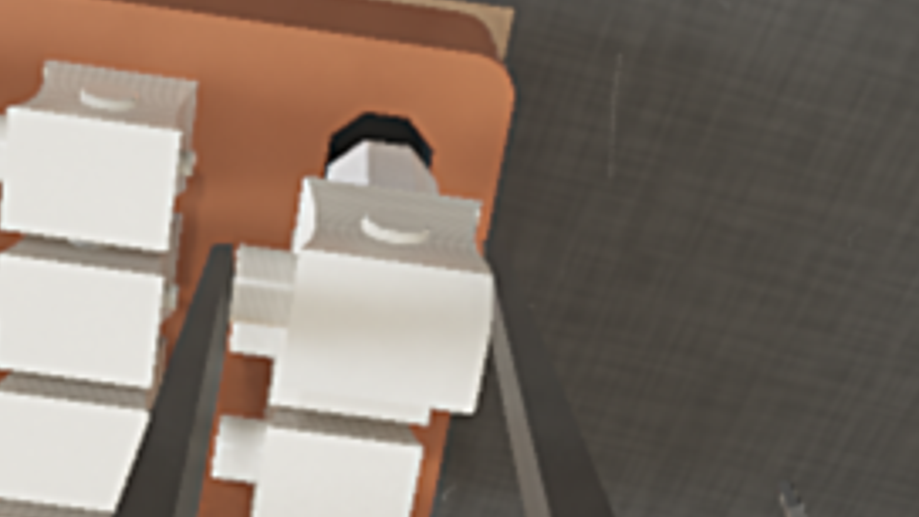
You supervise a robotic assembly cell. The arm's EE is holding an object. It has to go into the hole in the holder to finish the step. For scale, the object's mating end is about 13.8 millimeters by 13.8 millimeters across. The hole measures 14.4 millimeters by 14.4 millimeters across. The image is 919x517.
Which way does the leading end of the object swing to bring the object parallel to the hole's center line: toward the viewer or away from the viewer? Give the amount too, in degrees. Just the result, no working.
0°
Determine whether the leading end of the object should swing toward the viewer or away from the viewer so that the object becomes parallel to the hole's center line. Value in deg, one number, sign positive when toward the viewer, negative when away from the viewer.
0
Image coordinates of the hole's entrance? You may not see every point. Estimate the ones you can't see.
(378, 163)
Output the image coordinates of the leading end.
(379, 192)
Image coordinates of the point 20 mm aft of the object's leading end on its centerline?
(383, 256)
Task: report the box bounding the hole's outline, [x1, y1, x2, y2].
[324, 111, 433, 213]
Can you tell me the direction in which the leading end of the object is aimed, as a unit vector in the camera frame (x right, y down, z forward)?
[0.00, -0.33, 0.94]
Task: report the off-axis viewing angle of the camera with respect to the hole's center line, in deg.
20
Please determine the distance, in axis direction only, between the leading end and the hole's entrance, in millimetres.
11.1
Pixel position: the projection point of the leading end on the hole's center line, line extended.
(380, 193)
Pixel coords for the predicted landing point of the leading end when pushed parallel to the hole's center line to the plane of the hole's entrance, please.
(377, 163)
